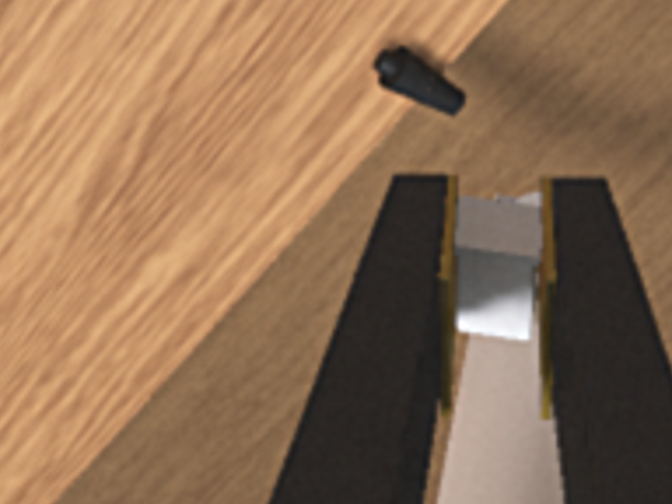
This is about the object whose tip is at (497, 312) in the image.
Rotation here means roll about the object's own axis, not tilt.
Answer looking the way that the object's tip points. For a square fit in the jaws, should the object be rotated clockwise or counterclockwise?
Counterclockwise

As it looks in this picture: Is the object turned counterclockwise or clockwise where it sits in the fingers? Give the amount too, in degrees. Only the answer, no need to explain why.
Clockwise, 8 degrees

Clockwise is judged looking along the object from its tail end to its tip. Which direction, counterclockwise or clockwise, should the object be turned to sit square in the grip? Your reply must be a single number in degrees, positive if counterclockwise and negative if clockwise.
8

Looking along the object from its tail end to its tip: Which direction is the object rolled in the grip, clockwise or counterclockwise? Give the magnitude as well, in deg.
Clockwise, 8 degrees
